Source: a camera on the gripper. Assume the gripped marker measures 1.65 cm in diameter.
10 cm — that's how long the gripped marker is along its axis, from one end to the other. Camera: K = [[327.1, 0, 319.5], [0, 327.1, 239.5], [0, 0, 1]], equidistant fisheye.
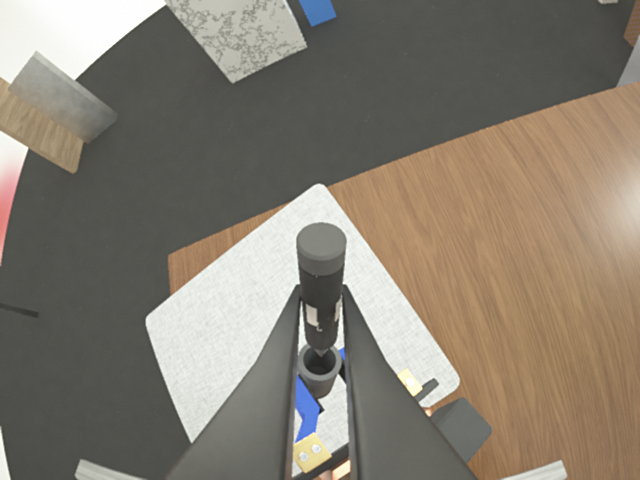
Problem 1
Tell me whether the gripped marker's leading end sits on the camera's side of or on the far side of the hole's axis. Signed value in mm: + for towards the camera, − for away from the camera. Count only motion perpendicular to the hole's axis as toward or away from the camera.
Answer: -2.9

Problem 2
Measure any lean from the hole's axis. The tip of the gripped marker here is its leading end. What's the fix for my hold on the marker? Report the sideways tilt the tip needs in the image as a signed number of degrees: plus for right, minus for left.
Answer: -4°

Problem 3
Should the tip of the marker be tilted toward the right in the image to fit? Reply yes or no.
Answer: no

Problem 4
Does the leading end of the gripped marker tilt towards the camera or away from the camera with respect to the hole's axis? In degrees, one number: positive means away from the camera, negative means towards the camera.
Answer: 1

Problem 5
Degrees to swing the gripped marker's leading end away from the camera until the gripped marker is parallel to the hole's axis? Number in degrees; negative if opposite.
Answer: -1

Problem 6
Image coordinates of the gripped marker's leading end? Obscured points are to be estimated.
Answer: (321, 355)

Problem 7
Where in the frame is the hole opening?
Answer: (319, 359)

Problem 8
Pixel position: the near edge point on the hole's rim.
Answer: (316, 375)

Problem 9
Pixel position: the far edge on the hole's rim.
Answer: (322, 345)

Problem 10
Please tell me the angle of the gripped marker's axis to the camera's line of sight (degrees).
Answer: 21°

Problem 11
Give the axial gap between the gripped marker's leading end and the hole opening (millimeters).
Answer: 0.2 mm

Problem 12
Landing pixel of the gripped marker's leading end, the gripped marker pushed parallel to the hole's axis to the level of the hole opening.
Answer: (321, 355)
